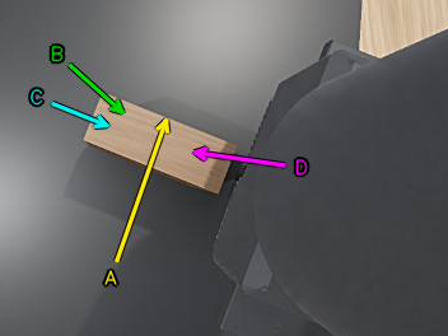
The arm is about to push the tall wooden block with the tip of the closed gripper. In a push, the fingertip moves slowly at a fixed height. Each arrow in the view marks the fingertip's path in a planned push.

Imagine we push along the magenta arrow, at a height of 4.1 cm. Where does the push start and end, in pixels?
From (283, 165) to (195, 152)

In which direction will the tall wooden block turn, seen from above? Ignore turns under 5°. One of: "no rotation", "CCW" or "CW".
no rotation
